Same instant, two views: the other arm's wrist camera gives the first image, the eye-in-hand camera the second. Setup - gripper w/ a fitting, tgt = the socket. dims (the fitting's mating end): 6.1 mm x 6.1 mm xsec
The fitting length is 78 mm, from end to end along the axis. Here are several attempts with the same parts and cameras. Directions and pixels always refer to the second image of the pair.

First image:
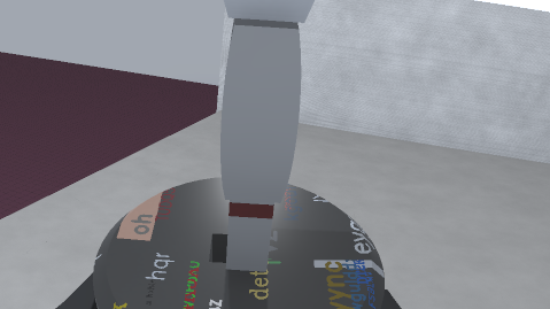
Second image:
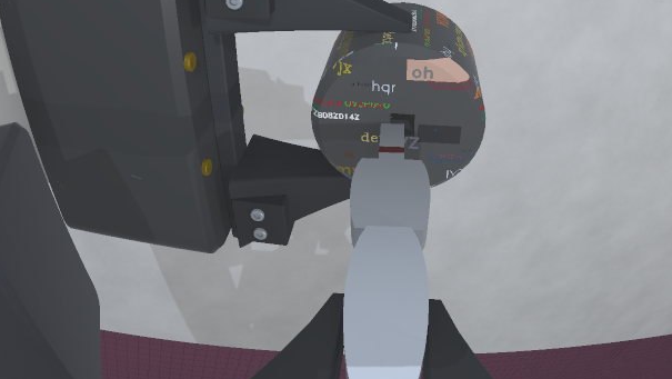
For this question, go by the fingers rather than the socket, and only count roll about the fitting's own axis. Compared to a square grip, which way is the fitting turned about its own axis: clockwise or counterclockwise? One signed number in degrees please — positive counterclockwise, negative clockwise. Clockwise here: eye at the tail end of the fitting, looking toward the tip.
0

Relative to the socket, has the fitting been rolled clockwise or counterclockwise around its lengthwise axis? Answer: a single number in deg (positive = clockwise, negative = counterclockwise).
0

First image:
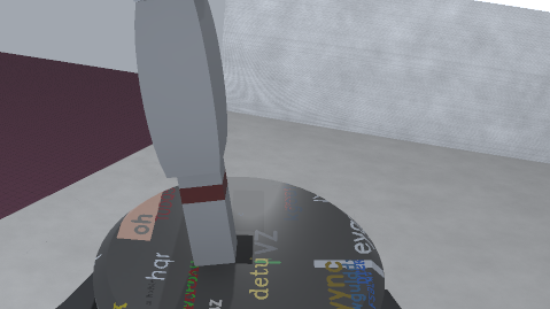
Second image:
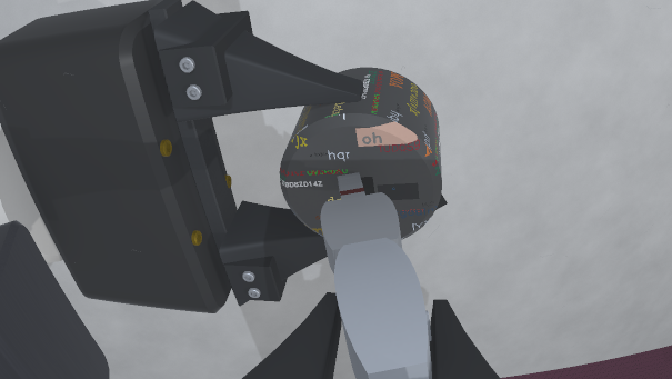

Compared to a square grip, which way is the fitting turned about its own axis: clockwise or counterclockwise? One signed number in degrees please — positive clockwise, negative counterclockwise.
-9

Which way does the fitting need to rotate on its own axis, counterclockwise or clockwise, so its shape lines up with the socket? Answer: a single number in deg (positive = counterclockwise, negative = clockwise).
-1

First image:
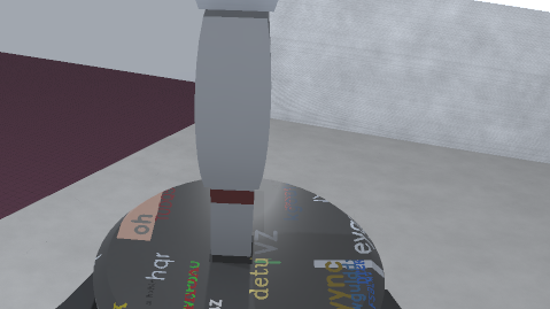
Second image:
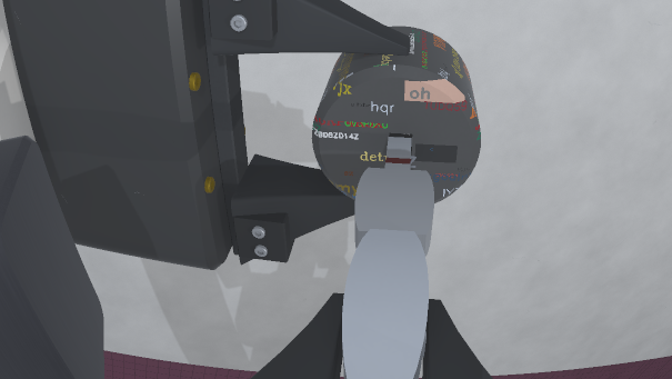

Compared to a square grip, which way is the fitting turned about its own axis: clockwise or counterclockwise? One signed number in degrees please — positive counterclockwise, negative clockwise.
0

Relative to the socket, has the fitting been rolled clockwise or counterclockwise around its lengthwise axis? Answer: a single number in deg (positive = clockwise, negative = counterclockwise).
0

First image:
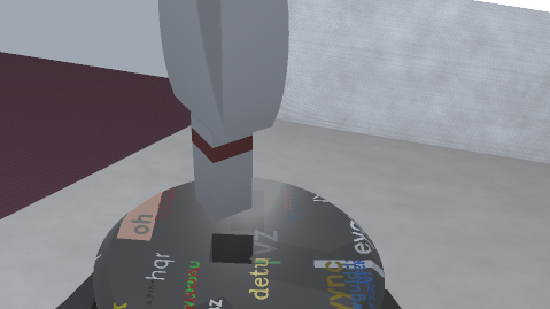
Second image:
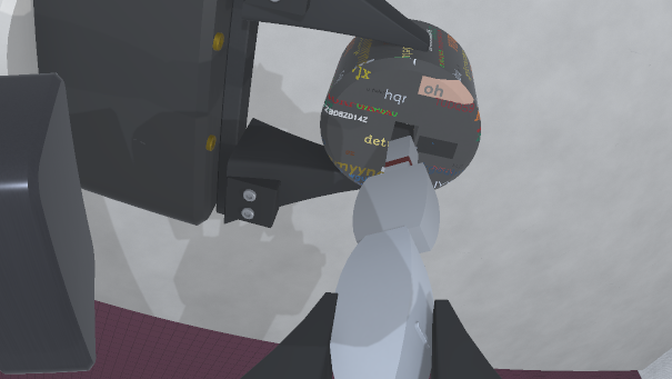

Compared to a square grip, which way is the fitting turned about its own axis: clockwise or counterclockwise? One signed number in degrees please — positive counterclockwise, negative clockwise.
23

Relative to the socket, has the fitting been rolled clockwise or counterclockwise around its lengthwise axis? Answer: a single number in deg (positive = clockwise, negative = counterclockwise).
-33
